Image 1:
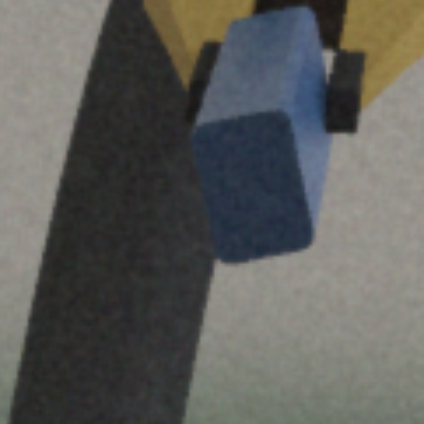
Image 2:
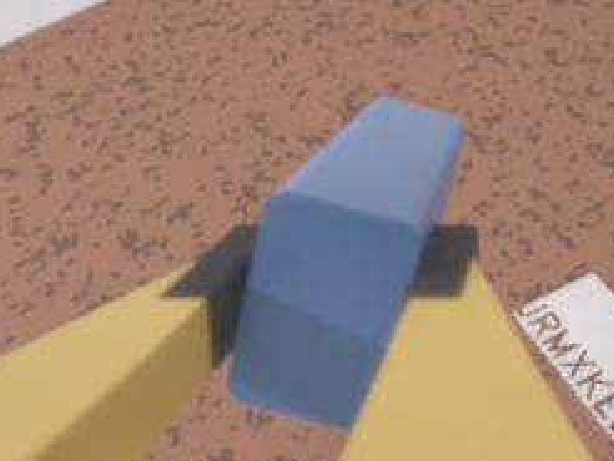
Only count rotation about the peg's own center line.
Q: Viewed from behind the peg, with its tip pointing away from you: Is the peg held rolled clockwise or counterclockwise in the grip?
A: Clockwise
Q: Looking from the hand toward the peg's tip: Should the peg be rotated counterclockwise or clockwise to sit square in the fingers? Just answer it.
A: Counterclockwise
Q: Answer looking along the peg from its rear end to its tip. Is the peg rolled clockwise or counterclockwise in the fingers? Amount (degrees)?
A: Clockwise, 15.7°
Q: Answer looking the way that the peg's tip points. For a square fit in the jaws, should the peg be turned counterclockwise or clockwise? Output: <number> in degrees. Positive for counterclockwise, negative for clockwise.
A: 15.7
